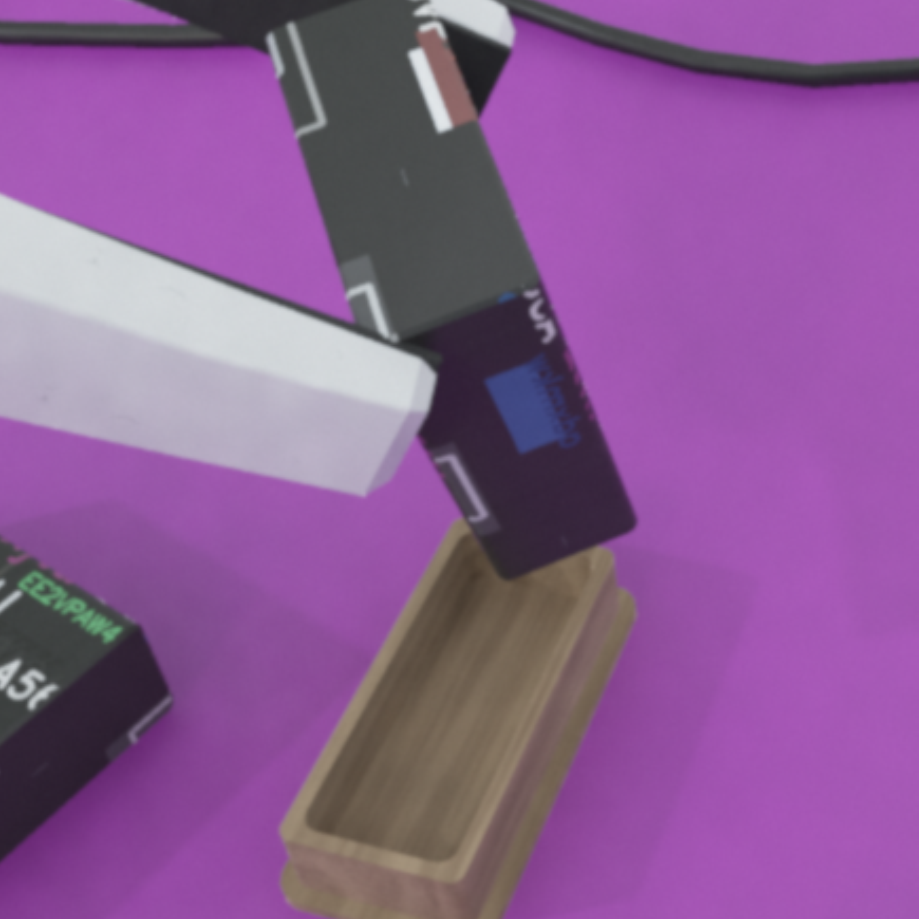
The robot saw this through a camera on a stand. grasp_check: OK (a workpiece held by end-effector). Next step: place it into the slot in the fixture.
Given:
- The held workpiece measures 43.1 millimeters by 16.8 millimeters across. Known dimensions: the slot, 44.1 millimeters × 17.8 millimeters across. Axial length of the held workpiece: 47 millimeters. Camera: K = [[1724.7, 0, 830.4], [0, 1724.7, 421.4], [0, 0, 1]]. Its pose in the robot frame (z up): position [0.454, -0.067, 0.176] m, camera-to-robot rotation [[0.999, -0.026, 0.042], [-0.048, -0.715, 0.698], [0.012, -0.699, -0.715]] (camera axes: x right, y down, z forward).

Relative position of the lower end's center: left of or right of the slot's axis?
Right

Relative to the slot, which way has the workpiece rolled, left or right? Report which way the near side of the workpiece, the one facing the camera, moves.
Right

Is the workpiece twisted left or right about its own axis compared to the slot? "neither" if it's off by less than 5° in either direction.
Right

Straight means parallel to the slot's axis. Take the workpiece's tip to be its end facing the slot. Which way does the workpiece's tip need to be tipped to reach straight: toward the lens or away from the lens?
Toward the lens, by 10.7°.

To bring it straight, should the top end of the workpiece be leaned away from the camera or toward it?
Lean it 10.7 degrees away from the camera.

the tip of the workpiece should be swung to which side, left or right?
left

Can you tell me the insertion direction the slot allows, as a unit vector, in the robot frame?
[0.00, 0.00, -1.00]

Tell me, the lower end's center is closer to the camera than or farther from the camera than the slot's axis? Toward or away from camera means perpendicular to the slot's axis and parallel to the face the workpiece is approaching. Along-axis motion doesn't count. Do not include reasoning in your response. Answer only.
Farther

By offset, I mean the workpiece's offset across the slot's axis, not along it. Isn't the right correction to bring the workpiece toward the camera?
Yes

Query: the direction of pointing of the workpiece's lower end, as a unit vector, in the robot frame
[0.12, 0.22, -0.97]

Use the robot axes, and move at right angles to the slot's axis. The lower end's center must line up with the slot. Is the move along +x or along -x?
-x

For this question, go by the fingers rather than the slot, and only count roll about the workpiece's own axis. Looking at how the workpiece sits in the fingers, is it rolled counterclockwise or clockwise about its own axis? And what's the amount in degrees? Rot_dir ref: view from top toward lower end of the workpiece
21.3° counterclockwise

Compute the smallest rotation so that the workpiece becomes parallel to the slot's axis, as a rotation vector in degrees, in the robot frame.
[-13, 7, 0]

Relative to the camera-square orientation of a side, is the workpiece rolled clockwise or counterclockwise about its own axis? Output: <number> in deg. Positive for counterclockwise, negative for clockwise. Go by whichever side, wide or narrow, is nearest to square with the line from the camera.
-4.2
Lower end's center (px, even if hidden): [517, 410]
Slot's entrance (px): [458, 683]
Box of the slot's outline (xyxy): [297, 528, 598, 866]
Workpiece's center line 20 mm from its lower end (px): [471, 313]
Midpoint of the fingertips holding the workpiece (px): [458, 234]
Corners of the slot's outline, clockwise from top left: [464, 528], [598, 558], [450, 866], [297, 826]
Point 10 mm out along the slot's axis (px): [445, 630]
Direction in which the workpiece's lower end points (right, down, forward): [0.10, 0.52, 0.85]
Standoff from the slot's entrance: 19.1 mm
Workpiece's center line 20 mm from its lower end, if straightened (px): [496, 282]
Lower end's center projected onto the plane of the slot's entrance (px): [535, 517]
